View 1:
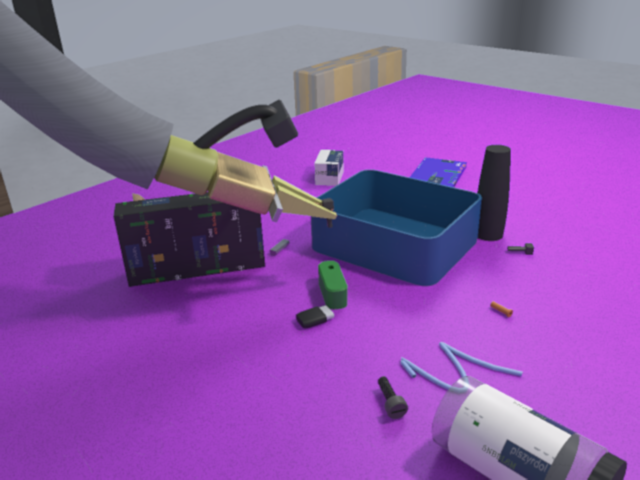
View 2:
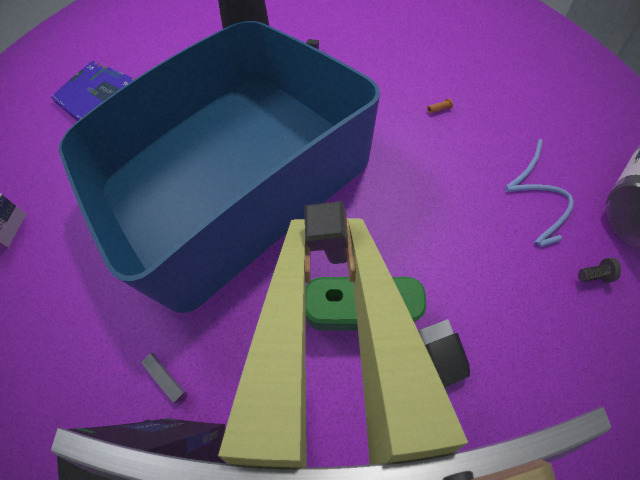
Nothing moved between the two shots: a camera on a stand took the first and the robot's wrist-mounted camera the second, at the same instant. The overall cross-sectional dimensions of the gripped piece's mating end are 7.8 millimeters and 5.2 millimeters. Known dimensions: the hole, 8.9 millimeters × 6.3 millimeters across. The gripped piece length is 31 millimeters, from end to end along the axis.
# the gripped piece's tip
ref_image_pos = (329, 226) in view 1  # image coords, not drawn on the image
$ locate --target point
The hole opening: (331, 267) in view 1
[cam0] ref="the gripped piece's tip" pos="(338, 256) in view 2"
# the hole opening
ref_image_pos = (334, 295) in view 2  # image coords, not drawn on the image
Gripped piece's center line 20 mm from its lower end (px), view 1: (328, 209)
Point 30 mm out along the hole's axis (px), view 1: (330, 244)
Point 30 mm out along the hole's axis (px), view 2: (336, 276)
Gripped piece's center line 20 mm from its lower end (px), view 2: (330, 234)
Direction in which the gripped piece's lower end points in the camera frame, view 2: [0.19, 0.38, 0.91]
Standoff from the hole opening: 52 mm
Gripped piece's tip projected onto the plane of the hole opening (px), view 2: (334, 295)
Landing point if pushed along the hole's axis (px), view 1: (331, 267)
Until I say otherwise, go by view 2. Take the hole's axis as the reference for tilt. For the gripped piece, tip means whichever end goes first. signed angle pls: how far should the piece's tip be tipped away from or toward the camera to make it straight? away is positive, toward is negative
-3°
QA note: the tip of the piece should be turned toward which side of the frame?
Left
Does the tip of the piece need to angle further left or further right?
Further left
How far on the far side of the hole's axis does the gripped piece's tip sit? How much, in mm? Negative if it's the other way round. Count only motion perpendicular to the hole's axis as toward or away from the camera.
0
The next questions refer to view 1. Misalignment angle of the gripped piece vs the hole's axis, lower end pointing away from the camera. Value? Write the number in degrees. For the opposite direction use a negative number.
-9
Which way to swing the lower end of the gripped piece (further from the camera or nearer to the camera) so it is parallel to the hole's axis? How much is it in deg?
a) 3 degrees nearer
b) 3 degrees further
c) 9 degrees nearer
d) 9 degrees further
d
